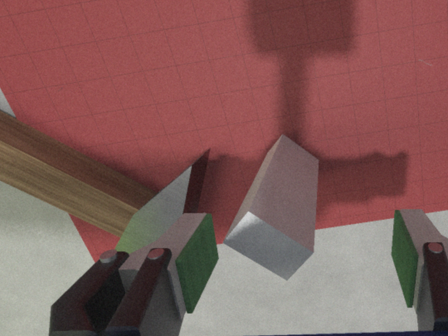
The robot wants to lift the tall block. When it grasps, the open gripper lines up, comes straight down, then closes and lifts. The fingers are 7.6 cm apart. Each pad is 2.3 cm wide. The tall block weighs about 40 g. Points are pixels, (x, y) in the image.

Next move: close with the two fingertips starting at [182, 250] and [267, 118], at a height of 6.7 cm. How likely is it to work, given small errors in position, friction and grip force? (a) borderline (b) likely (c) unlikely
a
